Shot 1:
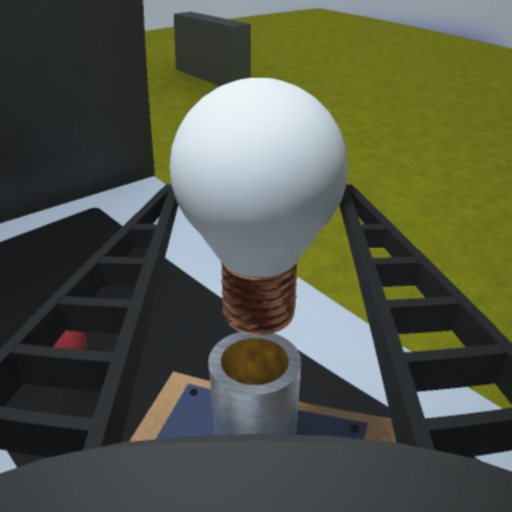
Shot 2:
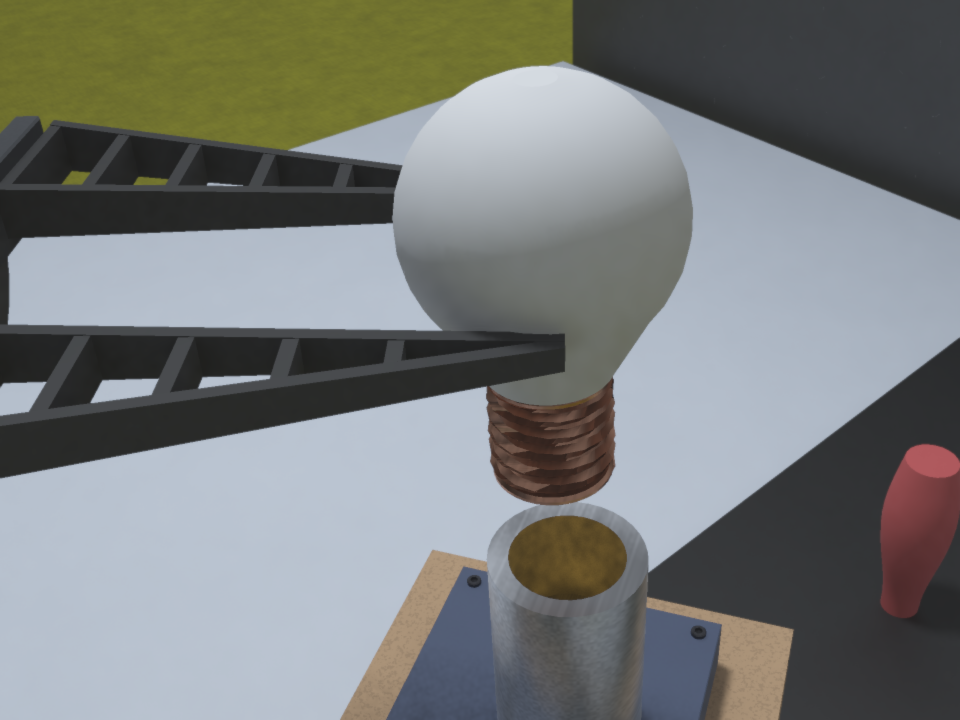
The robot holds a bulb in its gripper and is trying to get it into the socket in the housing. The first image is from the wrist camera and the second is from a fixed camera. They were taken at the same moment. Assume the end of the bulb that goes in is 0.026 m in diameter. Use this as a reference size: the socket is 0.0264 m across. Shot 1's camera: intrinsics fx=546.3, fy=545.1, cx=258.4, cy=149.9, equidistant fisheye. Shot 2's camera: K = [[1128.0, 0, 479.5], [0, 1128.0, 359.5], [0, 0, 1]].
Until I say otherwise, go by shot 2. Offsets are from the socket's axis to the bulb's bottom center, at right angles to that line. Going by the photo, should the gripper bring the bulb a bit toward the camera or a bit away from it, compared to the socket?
A bit away from the camera, 1.7 mm.
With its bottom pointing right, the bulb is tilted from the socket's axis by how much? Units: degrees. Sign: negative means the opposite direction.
1
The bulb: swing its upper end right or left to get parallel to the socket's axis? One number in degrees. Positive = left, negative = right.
-1
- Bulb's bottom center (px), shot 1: (259, 312)
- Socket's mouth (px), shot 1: (254, 360)
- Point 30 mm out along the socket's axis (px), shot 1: (254, 301)
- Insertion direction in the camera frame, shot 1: [0.00, 0.92, 0.39]
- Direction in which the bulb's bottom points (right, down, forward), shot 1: [0.00, 0.91, 0.41]
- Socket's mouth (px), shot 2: (567, 556)
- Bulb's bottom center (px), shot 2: (553, 467)
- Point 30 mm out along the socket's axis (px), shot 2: (566, 451)
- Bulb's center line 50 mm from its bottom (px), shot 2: (543, 257)
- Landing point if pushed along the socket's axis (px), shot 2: (554, 561)
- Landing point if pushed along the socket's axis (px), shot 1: (259, 365)
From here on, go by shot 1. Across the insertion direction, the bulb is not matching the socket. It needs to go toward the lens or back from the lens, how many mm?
Back from the lens, 2.8 mm.
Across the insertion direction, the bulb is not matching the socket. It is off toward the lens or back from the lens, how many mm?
Toward the lens, 2.8 mm.
